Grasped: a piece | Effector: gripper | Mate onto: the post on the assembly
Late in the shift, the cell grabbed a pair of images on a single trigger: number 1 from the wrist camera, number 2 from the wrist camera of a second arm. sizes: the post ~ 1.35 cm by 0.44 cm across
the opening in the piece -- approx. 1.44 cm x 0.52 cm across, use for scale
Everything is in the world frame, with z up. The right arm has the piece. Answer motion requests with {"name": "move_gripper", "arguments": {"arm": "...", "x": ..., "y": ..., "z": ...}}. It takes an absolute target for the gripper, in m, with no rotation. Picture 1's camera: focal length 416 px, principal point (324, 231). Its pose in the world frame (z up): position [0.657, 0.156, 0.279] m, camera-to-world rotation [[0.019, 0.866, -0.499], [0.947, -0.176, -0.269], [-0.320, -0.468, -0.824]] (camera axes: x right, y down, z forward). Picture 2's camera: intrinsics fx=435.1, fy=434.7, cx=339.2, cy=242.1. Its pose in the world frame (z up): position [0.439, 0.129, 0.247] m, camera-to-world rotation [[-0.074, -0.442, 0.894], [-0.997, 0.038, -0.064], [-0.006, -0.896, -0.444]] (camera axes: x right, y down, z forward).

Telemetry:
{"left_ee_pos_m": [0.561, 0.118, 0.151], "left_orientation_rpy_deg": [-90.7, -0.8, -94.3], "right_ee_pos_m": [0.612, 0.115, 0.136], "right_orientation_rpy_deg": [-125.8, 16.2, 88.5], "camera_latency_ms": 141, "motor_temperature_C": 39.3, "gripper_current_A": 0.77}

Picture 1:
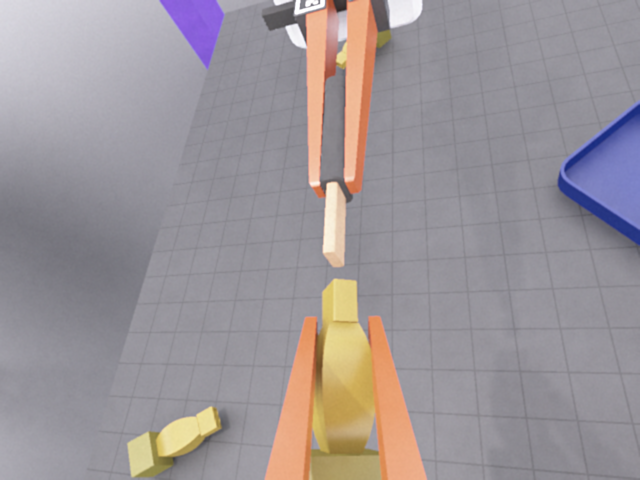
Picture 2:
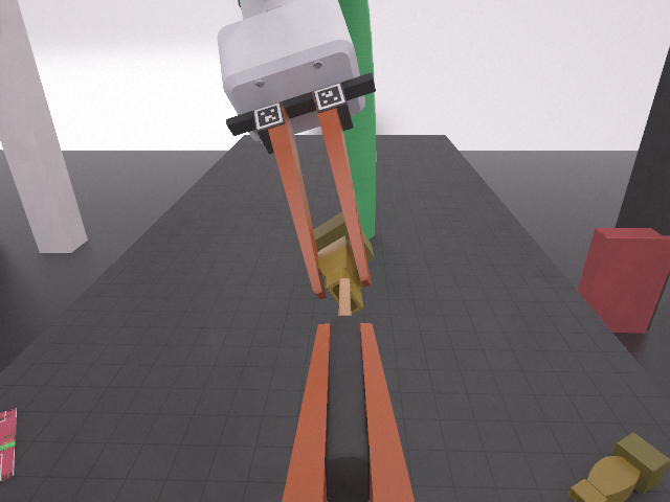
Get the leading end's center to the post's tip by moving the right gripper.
{"name": "move_gripper", "arguments": {"arm": "right", "x": 0.605, "y": 0.116, "z": 0.144}}
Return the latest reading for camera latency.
141 ms
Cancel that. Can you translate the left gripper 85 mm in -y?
{"name": "move_gripper", "arguments": {"arm": "left", "x": 0.561, "y": 0.033, "z": 0.151}}
